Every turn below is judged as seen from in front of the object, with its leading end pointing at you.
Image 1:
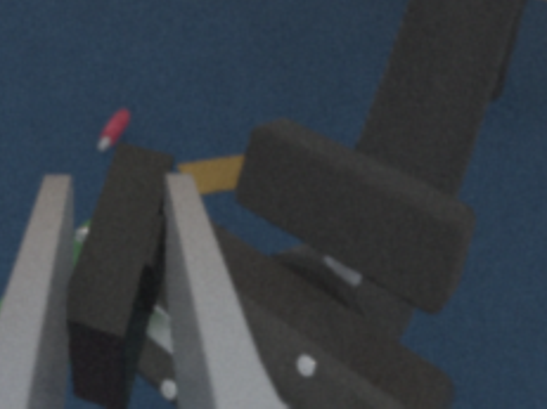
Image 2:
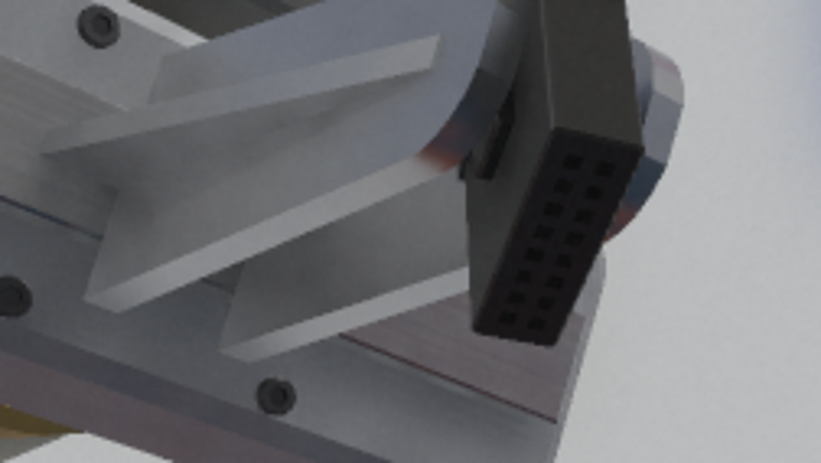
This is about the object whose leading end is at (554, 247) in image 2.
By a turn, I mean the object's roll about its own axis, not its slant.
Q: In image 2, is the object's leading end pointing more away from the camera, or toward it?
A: Toward
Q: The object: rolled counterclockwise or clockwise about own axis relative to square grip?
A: Counterclockwise
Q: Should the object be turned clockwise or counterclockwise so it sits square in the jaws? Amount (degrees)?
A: 18° clockwise
